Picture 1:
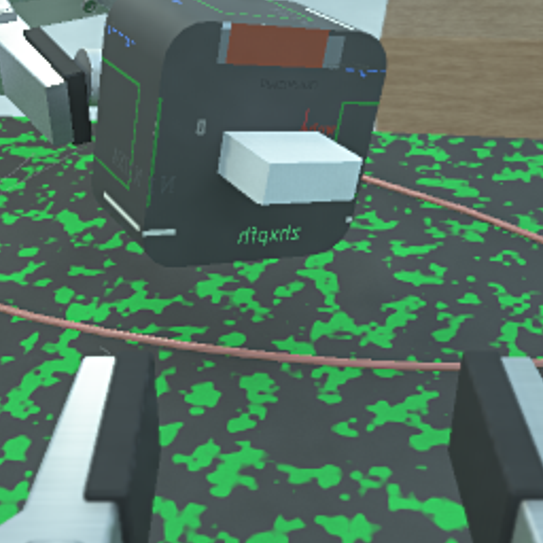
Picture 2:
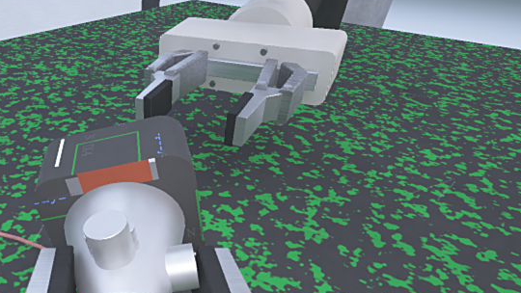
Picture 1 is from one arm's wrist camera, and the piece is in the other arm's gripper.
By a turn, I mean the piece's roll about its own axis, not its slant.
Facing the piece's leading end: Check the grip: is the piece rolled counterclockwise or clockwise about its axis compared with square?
Clockwise
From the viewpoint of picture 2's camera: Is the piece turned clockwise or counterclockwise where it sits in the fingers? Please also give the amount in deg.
14 degrees counterclockwise
